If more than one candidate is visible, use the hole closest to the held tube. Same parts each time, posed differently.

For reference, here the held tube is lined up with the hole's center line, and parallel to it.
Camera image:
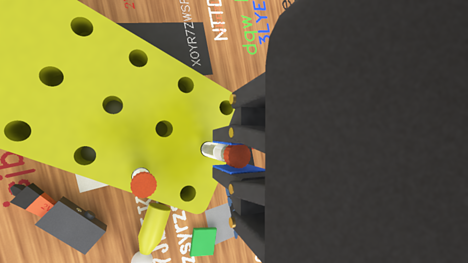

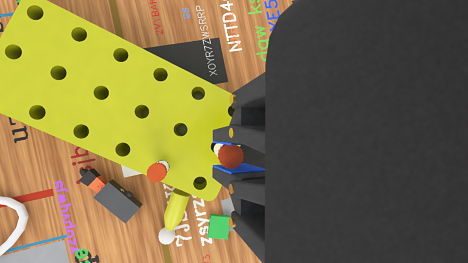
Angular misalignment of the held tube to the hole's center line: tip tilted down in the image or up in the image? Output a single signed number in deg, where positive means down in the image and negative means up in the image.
0

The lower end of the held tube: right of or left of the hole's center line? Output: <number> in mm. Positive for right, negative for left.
0

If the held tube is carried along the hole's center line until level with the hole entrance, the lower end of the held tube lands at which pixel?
(217, 146)

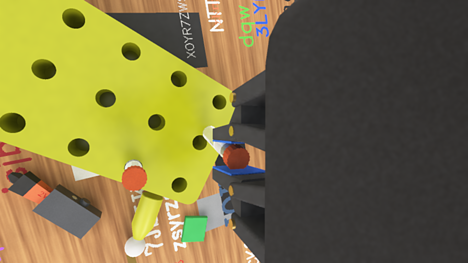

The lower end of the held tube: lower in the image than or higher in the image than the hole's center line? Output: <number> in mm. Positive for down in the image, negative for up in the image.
-9

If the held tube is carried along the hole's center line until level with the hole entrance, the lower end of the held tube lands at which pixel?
(206, 131)

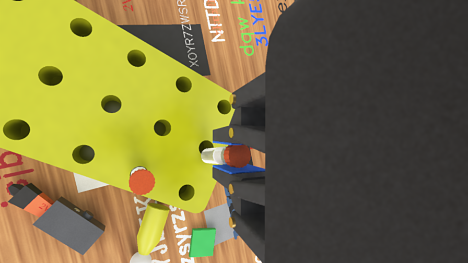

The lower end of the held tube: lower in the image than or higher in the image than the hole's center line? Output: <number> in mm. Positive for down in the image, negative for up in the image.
5

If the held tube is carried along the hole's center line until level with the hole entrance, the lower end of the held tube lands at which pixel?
(207, 155)

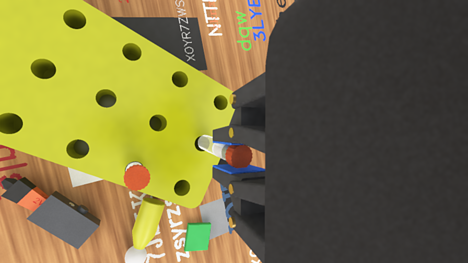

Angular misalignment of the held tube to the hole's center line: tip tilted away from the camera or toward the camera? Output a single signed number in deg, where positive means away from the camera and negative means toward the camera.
-5

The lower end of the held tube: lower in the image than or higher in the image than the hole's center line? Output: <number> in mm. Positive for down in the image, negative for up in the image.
-1

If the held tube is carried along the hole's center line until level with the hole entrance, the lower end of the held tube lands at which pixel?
(203, 141)

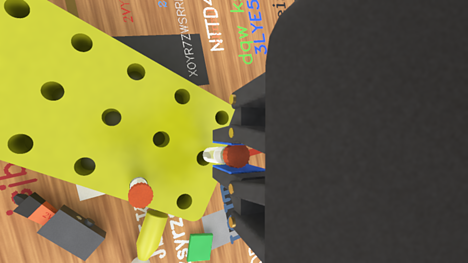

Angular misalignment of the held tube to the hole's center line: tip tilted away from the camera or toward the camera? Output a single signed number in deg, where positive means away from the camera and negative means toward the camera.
3

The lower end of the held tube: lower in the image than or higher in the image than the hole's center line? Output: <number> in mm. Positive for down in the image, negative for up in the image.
-4

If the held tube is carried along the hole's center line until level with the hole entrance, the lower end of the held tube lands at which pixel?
(206, 154)

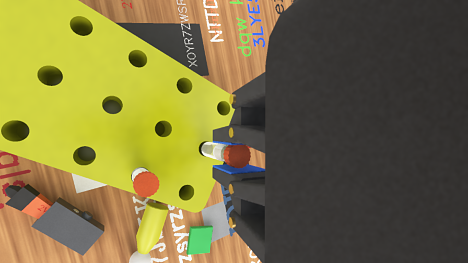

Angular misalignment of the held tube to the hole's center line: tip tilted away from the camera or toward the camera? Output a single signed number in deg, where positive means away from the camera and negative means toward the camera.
3

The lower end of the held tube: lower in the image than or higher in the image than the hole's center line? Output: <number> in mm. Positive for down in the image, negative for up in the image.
0

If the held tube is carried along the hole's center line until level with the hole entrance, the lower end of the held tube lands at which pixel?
(206, 148)

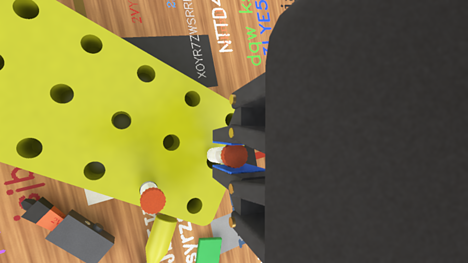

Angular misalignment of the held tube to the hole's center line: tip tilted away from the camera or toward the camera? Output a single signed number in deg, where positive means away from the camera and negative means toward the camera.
8

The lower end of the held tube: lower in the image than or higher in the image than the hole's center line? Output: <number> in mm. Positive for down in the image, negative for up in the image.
-5

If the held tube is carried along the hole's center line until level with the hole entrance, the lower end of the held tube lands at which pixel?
(213, 154)
